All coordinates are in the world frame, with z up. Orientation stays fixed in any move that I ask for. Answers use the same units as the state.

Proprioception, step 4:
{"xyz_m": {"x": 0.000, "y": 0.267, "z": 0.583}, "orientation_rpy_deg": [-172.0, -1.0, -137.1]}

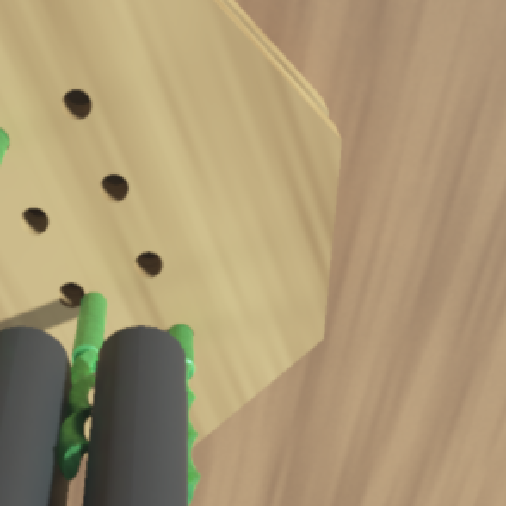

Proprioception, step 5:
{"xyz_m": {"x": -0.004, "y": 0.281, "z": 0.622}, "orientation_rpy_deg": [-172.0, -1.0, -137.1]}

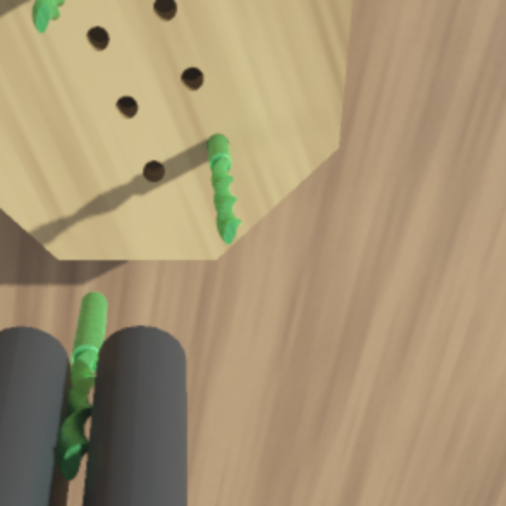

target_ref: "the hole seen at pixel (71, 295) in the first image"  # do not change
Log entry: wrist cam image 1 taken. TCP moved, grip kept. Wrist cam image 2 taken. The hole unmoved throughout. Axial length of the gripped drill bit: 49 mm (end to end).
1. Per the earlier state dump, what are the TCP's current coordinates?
{"x": -0.004, "y": 0.281, "z": 0.622}
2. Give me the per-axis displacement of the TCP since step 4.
{"x": -0.004, "y": 0.014, "z": 0.039}
